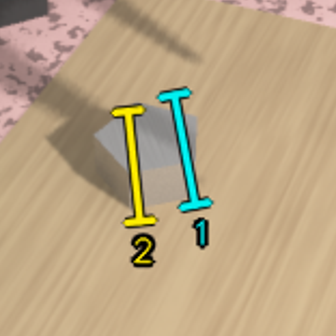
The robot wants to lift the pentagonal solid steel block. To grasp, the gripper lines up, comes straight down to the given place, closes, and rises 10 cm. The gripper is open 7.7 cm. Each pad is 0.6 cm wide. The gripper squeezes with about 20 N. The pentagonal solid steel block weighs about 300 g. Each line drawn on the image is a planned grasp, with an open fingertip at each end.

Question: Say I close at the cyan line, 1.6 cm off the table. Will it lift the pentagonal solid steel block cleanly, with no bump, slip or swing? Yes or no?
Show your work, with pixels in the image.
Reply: Open fingertips: [174, 95] and [195, 204]
Way in: clear.
The fingers overlap it by 0.7 cm from their tips.
Width at the pads: 3.7 cm
Once gripped, the pads press on it about 20° from head-on.
Weight: about 300 g
Center of mass: [150, 155], 1.6 cm horizontally from the middle of where it's gripped
The pads can hold that.
Answer: Yes
